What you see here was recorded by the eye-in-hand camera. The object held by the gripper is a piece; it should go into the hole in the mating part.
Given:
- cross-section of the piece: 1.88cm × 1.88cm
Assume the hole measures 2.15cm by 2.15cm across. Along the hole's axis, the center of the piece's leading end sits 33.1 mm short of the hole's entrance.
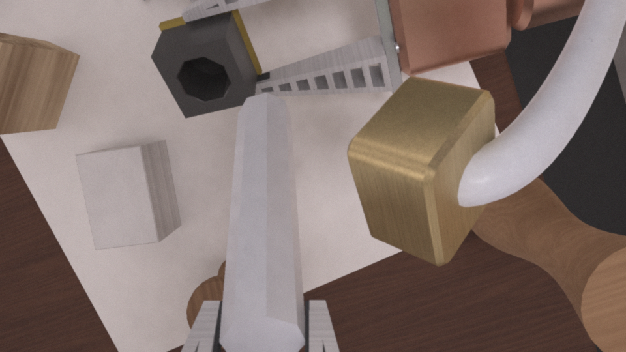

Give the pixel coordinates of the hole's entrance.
(204, 80)
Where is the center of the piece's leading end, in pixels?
(264, 115)
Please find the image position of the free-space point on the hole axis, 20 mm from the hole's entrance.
(196, 108)
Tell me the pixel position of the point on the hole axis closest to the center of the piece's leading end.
(191, 128)
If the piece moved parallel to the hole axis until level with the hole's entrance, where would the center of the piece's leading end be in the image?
(270, 68)
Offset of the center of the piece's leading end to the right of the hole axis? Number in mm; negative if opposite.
27
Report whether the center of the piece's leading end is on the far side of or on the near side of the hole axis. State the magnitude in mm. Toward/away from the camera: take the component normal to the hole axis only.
14 mm to the near side
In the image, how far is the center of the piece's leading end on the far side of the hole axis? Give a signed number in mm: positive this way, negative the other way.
-14
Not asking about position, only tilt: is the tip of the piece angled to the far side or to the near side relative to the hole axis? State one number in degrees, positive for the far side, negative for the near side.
5
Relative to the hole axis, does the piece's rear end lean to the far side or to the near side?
near side
